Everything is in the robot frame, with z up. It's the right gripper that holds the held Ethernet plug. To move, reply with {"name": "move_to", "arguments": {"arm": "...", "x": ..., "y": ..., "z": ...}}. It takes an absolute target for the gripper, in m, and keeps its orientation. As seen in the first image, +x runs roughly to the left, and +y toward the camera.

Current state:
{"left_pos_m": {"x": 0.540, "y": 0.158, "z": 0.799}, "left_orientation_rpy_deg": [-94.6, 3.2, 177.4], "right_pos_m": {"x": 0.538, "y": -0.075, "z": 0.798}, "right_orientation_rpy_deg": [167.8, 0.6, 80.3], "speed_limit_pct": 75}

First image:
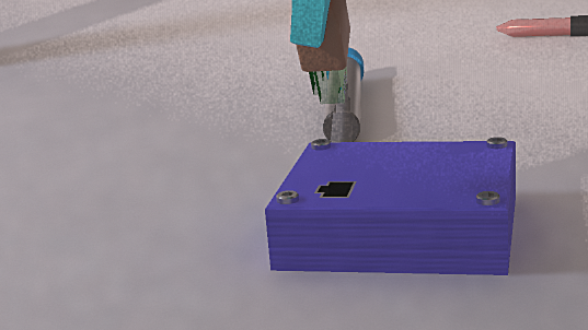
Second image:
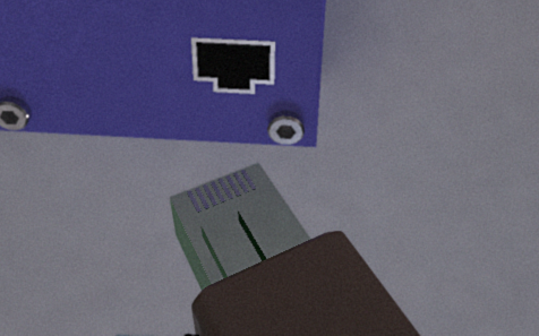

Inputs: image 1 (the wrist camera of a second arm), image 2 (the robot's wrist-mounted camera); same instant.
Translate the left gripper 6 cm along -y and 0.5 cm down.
{"name": "move_to", "arguments": {"arm": "left", "x": 0.540, "y": 0.098, "z": 0.794}}
